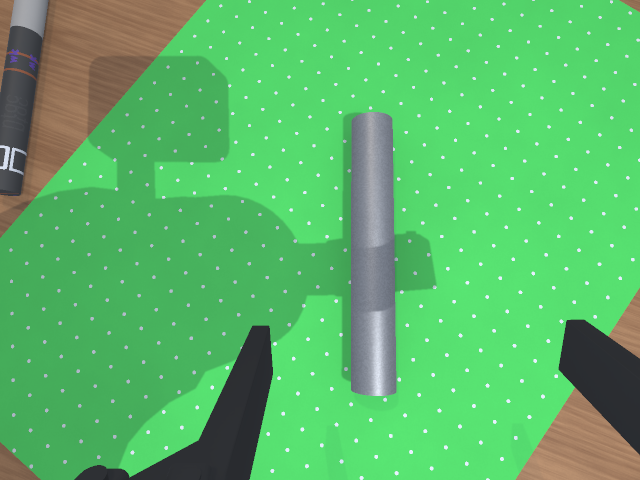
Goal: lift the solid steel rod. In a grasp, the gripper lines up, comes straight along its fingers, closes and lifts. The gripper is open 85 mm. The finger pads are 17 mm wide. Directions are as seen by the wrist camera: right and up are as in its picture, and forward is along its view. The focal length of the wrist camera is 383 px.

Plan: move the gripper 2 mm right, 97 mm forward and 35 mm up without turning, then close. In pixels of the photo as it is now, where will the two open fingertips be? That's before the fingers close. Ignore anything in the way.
(296, 236) and (452, 232)

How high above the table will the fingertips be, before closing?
9 mm

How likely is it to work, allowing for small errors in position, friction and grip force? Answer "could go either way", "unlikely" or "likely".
likely
